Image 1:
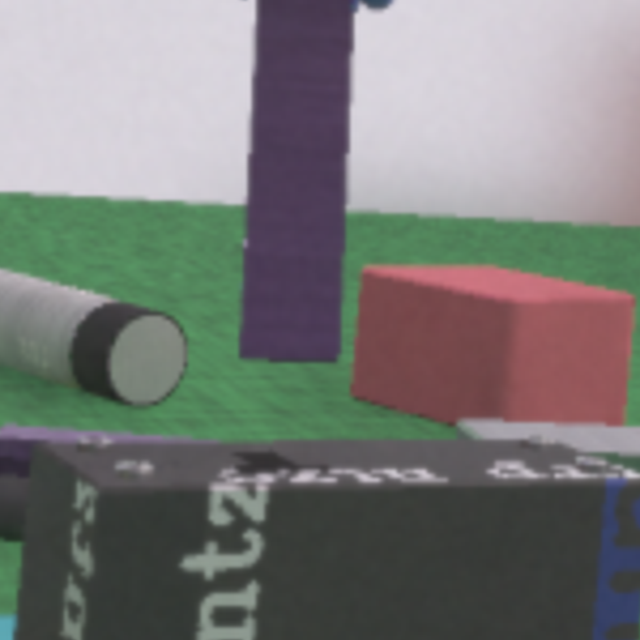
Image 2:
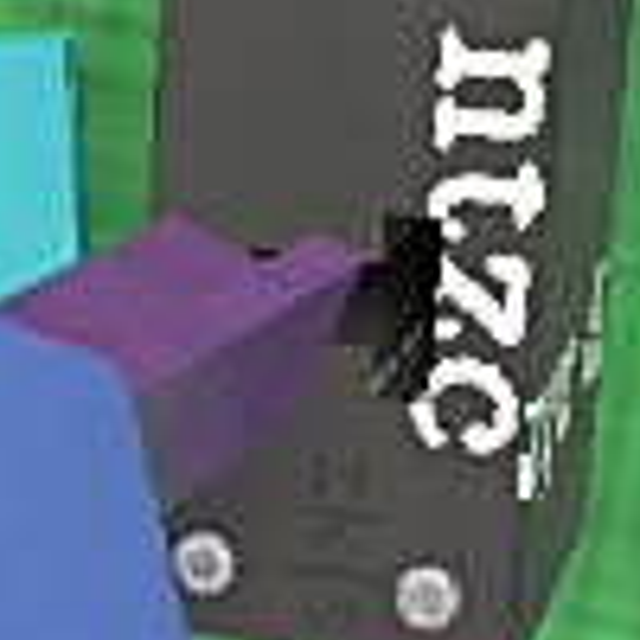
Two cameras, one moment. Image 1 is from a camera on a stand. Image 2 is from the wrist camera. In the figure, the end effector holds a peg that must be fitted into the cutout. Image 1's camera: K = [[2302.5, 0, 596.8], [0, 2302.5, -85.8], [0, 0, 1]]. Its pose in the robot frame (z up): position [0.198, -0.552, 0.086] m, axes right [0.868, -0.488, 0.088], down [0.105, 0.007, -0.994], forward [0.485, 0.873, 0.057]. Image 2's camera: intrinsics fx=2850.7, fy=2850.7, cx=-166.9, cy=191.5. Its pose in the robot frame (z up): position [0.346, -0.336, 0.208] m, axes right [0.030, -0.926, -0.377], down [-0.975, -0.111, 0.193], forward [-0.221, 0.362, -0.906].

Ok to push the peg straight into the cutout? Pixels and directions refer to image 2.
No. Tilt the peg's tail end 7° to the right, pivoting on its tip. Twist it 20° anticlockwise, as seen from its tail end. Move the peg 3.5 mm to the right and 2.8 mm toward the bottom of the picture. Then push it straight in.
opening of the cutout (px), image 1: [268, 461]
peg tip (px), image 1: [287, 360]
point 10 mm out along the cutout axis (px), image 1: [277, 374]
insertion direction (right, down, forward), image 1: [-0.09, 0.99, -0.06]
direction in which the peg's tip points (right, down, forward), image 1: [-0.03, 0.99, -0.16]
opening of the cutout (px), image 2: [341, 301]
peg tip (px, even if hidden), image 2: [245, 293]
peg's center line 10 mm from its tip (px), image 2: [181, 330]
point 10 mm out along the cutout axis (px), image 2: [305, 339]
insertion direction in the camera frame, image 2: [0.38, -0.19, 0.91]
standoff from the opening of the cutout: 11.1 mm
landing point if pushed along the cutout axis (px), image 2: [288, 254]
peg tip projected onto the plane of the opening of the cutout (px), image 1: [278, 455]
